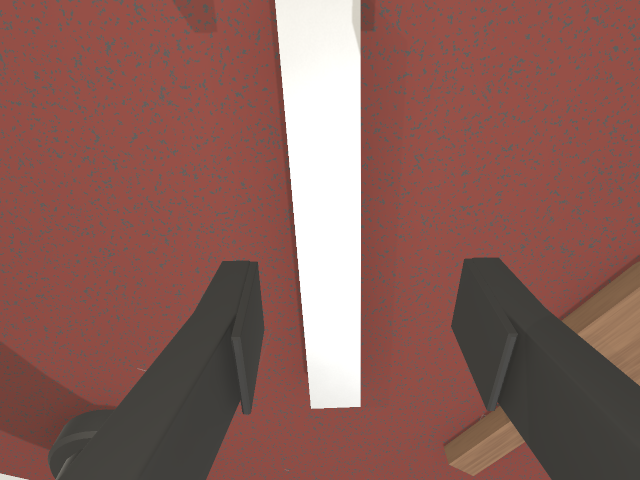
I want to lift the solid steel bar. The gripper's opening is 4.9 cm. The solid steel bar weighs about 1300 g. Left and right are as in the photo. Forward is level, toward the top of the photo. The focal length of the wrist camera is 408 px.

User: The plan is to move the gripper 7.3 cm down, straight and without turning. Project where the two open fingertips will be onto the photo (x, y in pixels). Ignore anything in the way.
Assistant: (282, 186) and (402, 184)

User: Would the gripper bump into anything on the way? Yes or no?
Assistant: No

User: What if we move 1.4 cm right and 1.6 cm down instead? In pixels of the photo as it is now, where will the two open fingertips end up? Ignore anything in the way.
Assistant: (316, 261) and (487, 259)

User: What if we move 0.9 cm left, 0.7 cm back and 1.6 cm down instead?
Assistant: (238, 279) and (405, 277)

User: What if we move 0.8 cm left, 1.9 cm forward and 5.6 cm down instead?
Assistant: (251, 153) and (392, 151)

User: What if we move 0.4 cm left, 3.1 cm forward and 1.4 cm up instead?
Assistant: (219, 207) and (484, 204)

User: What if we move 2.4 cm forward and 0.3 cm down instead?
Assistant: (255, 206) and (470, 203)

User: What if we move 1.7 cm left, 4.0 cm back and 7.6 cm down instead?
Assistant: (250, 266) and (357, 264)

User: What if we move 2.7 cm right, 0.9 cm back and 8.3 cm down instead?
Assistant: (346, 197) and (457, 195)
